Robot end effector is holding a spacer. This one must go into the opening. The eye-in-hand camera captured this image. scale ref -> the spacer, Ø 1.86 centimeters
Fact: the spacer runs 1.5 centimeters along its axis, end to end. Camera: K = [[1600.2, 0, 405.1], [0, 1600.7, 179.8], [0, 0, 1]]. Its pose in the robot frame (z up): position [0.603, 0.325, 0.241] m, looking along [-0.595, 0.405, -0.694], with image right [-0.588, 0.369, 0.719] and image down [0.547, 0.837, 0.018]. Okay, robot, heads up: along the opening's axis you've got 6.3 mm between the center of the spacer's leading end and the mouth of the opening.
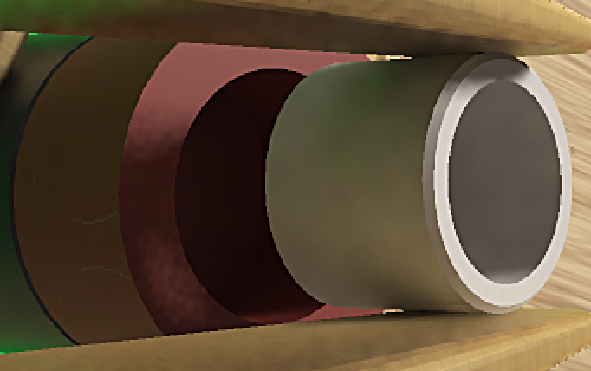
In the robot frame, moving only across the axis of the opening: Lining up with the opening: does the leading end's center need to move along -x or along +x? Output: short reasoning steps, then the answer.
Move down in the image ≈ 0.8 mm, along [0.55, 0.83, 0.02]
Move farther from the camera ≈ -1.5 mm, along [-0.83, 0.55, 0.03]
x: 0.8 × 0.55 + -1.5 × -0.83 = 1.7 mm
So: +x

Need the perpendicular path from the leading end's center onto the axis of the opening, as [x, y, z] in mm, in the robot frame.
[1.7, -0.1, 0.0]

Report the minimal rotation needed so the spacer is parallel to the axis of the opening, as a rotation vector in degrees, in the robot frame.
[4, 7, 0]

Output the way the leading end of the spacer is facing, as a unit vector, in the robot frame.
[0.11, -0.03, -0.99]

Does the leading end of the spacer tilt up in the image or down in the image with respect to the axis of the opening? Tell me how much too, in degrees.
down, 1 degree

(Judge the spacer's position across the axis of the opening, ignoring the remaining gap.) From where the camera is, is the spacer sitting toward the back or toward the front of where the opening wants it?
back

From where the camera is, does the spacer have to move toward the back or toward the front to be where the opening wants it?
front

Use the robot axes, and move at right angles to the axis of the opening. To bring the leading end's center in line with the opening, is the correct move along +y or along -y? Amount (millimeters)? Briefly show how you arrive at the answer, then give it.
Move down in the image ≈ 0.8 mm, along [0.55, 0.83, 0.02]
Move farther from the camera ≈ -1.5 mm, along [-0.83, 0.55, 0.03]
y: 0.8 × 0.83 + -1.5 × 0.55 = -0.2 mm
So: -y, 0.2 mm

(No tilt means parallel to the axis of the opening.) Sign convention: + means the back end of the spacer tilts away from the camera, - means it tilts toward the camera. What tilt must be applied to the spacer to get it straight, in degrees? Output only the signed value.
-8
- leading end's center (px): (347, 185)
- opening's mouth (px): (278, 196)
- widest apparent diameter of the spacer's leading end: 243 px
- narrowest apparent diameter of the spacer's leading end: 154 px
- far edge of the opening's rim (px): (371, 195)
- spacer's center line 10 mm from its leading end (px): (454, 183)
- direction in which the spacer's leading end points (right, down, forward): [-0.79, 0.02, 0.61]
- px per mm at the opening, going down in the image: 12.8
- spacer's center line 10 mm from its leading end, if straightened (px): (441, 185)
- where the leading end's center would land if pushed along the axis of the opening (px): (293, 185)
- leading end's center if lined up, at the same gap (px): (332, 196)
